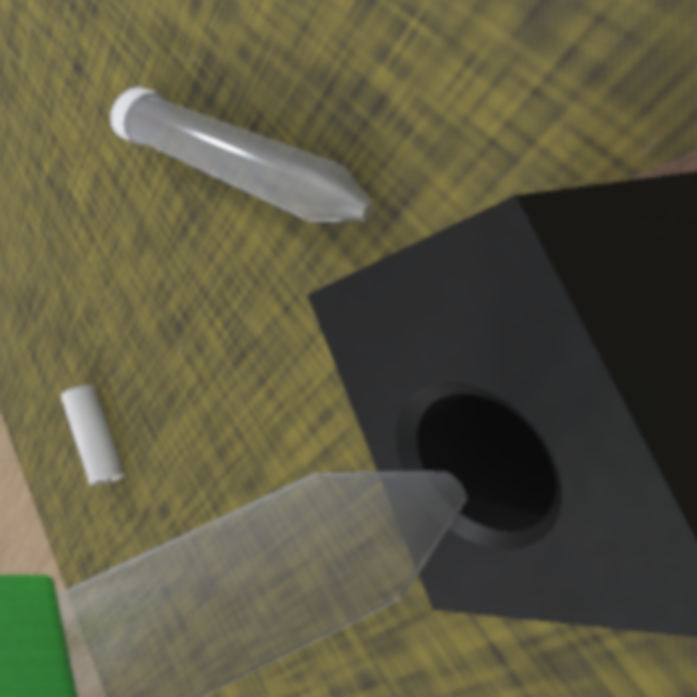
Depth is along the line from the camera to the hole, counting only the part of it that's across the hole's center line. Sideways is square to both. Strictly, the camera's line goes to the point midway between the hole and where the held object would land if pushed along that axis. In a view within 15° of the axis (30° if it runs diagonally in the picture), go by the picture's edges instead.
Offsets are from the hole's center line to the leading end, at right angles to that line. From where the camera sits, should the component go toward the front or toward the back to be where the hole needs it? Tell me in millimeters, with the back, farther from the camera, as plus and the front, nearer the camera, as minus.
+3 mm
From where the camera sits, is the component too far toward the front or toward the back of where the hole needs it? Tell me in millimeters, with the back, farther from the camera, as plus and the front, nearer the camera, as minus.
-3 mm
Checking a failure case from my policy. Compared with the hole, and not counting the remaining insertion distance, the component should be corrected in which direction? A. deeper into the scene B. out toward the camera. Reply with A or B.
A
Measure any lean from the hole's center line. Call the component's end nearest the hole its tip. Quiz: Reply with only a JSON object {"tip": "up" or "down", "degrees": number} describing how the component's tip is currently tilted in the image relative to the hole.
{"tip": "up", "degrees": 10}
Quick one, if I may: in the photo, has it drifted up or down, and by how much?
Down, 2 mm
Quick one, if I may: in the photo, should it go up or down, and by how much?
Up, 2 mm
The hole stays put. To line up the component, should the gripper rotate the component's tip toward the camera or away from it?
Rotate the tip 15° away from the camera.
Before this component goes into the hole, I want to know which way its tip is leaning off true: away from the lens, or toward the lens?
Toward the lens
